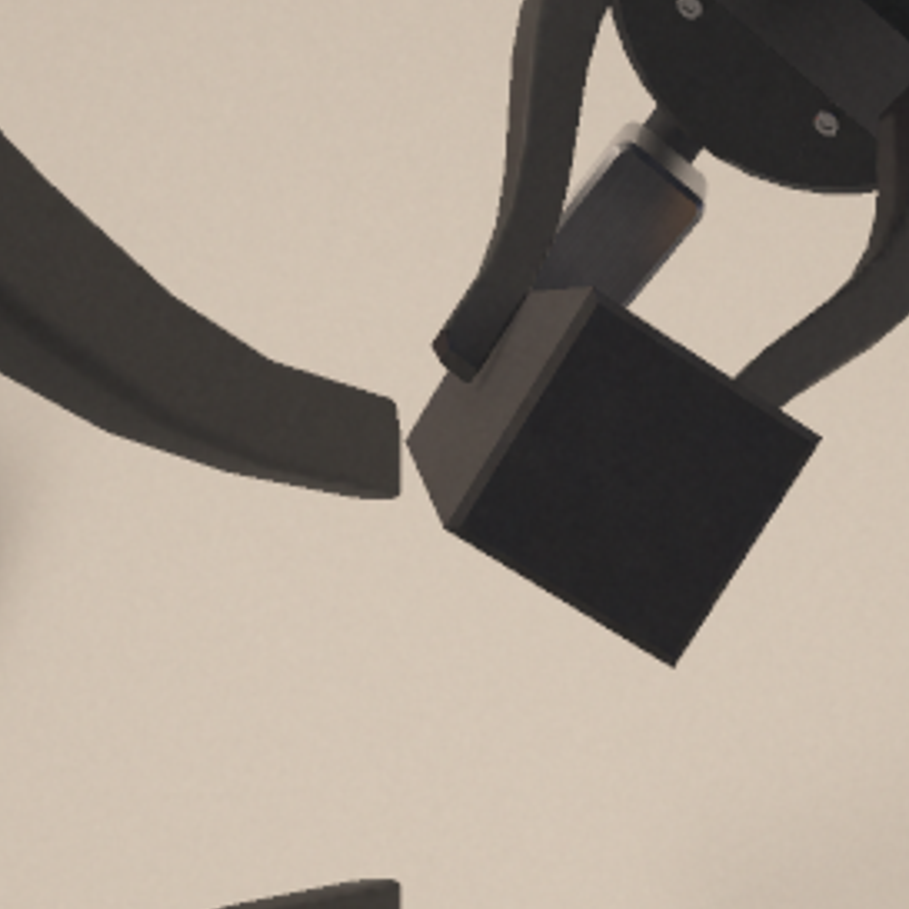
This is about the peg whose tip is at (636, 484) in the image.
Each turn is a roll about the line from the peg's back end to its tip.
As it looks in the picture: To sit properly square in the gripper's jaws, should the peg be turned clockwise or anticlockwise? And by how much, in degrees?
Clockwise, 5°

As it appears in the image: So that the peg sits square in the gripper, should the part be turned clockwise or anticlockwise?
Clockwise

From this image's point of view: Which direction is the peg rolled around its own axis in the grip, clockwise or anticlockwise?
Anticlockwise
